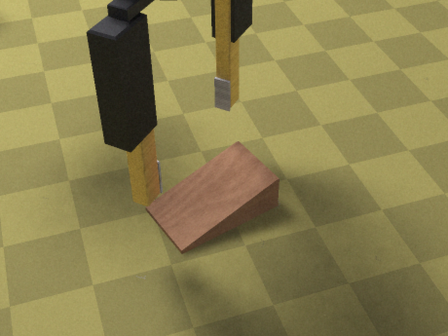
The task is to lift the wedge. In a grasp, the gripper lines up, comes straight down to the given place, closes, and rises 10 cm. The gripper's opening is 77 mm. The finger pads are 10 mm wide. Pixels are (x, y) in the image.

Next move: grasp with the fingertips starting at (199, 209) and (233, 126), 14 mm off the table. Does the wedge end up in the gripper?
No
